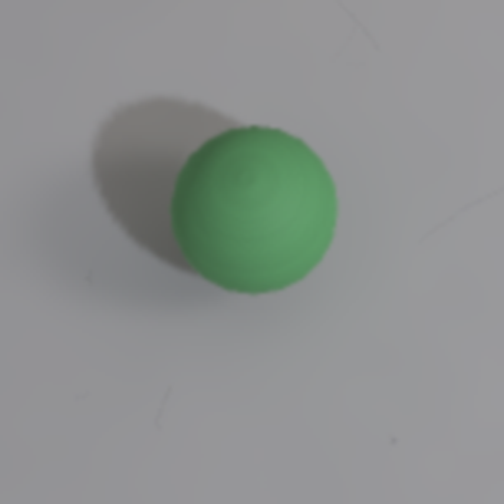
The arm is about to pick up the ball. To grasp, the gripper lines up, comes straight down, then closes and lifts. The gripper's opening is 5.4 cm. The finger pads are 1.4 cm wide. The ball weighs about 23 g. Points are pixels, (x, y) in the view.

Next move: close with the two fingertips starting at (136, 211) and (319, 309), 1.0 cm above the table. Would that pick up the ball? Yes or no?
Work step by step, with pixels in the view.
Way in: clear.
The fingers overlap it by 3.0 cm from their tips.
Width at the pads: 4.0 cm
Once gripped, the pads press on it about 20° from head-on.
Weight: about 23 g
Center of mass: (254, 209), 1.2 cm horizontally from the middle of where it's gripped
The pads can hold that.
Answer: Yes
